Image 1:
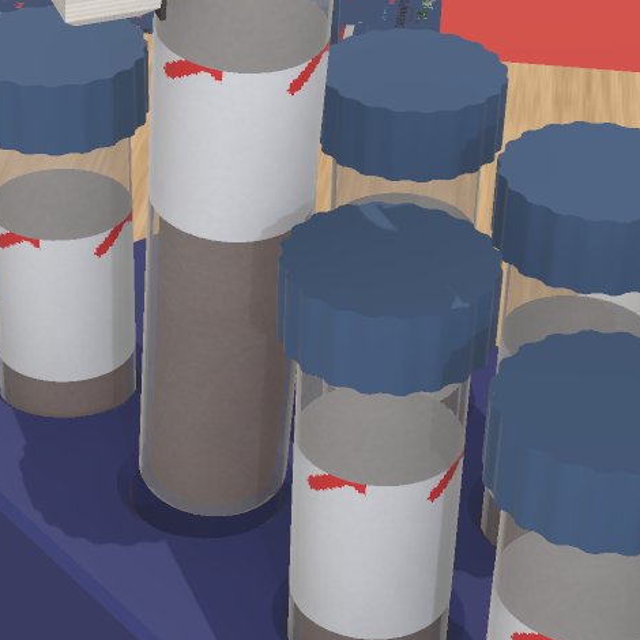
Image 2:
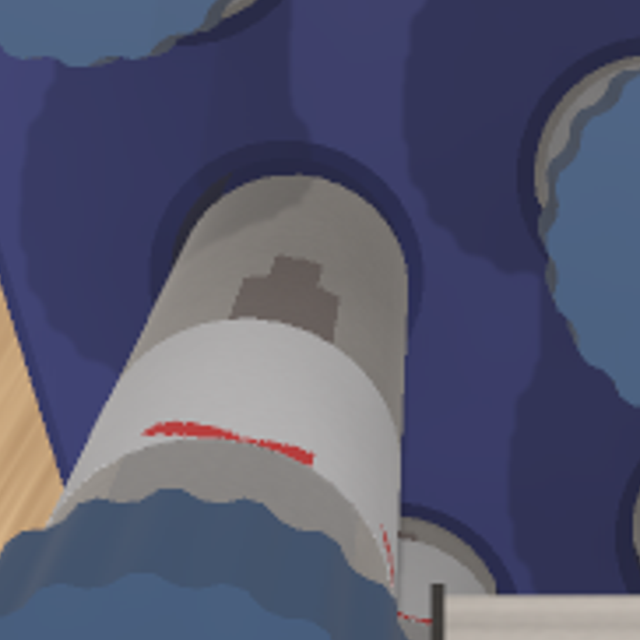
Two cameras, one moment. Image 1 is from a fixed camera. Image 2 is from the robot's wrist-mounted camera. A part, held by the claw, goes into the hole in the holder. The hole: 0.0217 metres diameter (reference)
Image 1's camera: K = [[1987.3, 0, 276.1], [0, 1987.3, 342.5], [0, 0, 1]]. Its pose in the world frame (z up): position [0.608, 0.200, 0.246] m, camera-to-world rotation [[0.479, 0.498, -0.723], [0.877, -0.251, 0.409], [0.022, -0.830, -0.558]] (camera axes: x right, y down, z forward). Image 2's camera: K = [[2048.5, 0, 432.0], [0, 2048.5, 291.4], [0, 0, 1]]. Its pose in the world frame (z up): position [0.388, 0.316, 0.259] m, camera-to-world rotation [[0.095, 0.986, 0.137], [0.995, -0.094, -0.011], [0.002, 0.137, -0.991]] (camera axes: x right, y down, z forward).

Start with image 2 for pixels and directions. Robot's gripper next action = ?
Tilt the part's back end 7° up in the image, pivoting on its leading end. Shift the part 0.8 mm left. Then guide it straight in.
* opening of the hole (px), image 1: [206, 481]
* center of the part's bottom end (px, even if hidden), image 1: [212, 468]
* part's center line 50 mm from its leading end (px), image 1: [231, 179]
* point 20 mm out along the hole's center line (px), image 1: [206, 364]
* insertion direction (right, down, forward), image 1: [-0.02, 0.83, 0.56]
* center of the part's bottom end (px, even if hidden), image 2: [293, 284]
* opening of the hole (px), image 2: [286, 277]
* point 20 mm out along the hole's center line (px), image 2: [269, 309]
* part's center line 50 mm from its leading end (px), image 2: [245, 475]
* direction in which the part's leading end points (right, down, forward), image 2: [0.00, -0.26, 0.97]
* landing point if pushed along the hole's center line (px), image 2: [295, 281]
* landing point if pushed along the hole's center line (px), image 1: [212, 481]
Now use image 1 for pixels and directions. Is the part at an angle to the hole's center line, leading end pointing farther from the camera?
yes
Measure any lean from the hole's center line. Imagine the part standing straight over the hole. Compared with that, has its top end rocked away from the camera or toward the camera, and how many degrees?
Toward the camera, 7 degrees.
